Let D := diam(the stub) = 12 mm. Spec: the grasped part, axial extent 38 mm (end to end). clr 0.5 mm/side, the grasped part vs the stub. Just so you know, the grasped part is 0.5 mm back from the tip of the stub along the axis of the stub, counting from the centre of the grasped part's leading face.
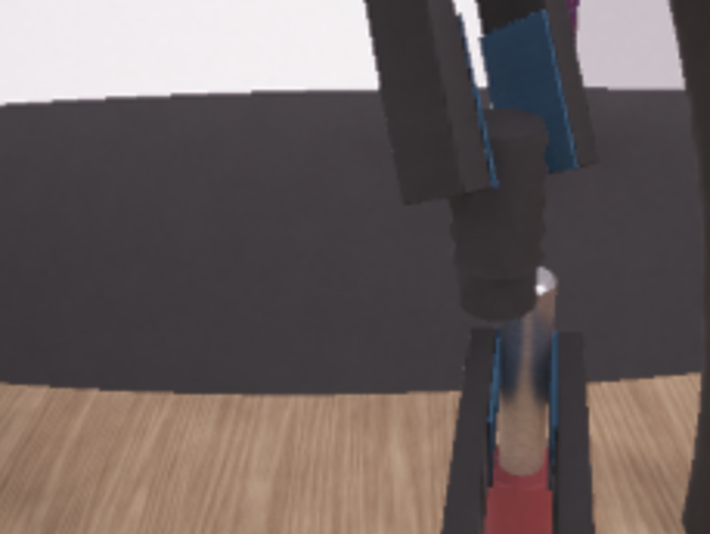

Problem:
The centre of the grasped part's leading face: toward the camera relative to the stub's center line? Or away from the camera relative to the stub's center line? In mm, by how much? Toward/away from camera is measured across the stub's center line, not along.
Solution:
12.2 mm toward
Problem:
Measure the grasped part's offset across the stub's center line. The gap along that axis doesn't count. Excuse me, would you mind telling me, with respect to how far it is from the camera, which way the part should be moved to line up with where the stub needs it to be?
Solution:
Farther from the camera
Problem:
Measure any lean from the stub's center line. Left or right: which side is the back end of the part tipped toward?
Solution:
Left
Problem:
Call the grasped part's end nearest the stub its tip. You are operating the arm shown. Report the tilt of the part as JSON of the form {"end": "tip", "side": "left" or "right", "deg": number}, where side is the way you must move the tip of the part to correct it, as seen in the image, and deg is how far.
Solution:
{"end": "tip", "side": "left", "deg": 2}
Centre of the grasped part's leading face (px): [498, 300]
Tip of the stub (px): [530, 275]
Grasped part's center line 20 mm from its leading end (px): [497, 212]
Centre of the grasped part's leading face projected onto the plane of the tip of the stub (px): [498, 302]
